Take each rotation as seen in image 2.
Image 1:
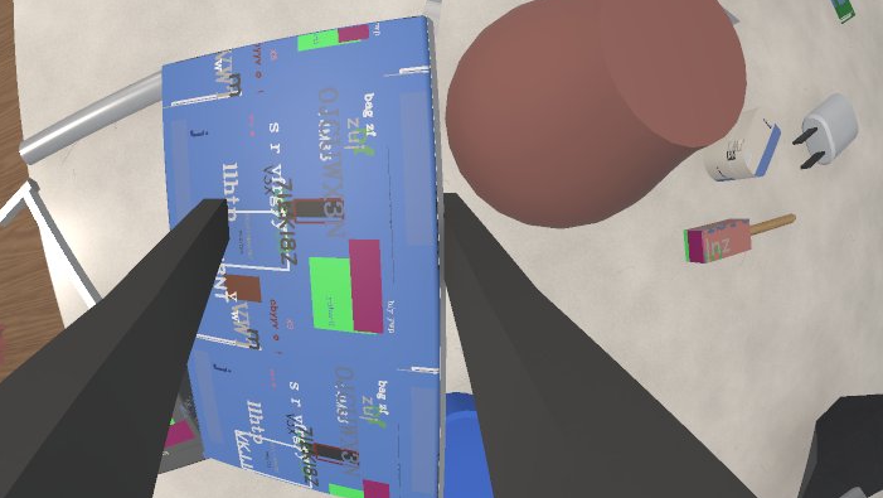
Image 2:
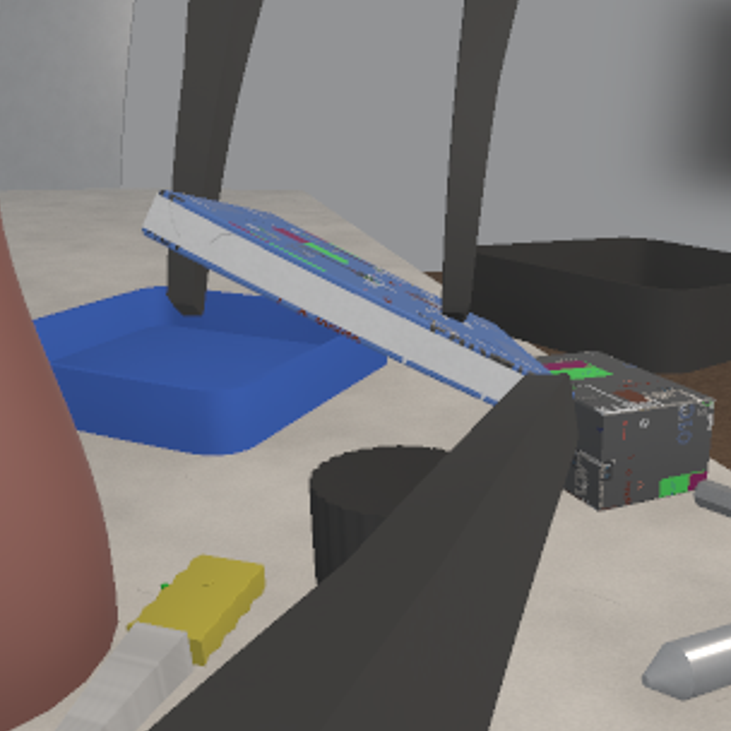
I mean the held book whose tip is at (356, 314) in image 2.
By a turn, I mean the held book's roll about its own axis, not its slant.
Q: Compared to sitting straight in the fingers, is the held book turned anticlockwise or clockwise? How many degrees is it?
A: 23.5° clockwise

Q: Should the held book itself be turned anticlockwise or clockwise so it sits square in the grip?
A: Anticlockwise
